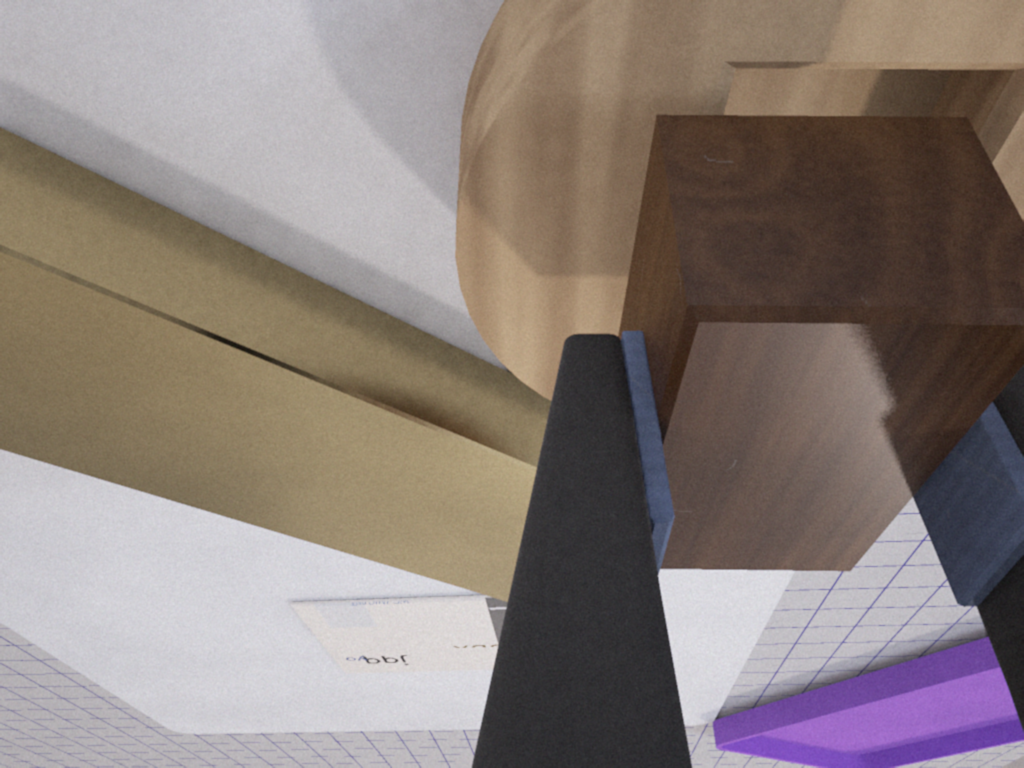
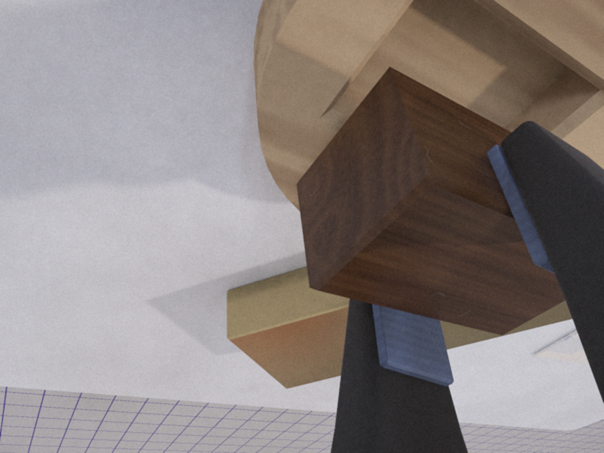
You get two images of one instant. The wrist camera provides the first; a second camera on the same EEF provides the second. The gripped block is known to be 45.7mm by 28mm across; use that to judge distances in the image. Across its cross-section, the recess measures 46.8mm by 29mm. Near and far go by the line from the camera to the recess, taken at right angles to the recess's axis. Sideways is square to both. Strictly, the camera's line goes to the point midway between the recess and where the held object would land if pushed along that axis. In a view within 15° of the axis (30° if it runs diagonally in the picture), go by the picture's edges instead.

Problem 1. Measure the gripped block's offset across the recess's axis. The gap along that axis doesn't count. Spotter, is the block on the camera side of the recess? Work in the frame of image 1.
Yes

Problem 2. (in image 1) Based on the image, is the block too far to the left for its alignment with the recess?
Yes
